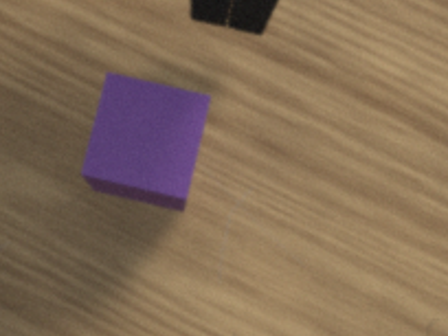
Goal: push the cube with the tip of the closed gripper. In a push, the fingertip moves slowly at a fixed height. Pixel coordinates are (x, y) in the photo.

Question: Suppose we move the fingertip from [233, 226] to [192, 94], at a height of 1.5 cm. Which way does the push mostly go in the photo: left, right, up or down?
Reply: up

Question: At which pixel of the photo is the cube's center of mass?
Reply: [148, 146]

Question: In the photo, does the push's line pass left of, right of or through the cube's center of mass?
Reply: Right of it

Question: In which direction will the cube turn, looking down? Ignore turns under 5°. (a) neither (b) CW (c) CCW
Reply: c
